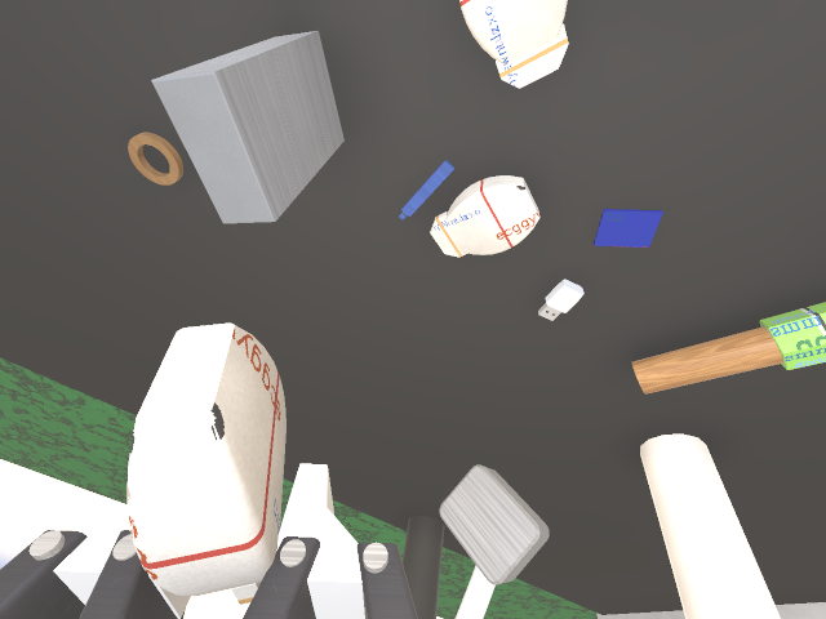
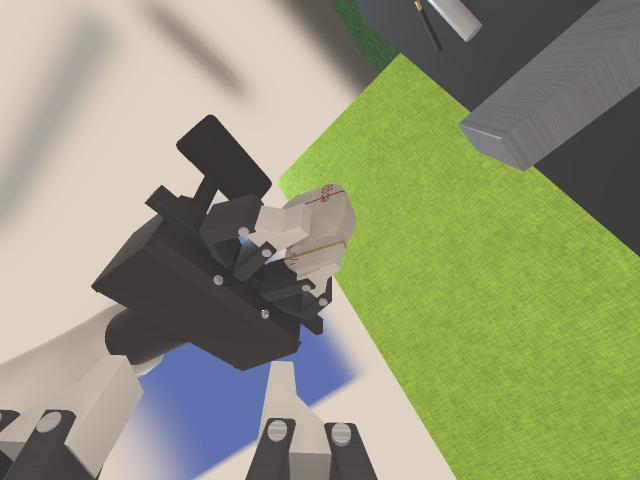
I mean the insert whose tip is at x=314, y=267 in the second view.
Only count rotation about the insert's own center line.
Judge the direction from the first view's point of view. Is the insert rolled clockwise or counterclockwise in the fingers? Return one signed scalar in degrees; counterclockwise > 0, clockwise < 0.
14
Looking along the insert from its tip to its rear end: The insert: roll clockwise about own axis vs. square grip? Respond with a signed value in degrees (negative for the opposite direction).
14
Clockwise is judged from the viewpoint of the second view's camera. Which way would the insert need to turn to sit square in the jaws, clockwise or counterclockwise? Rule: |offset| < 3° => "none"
counterclockwise
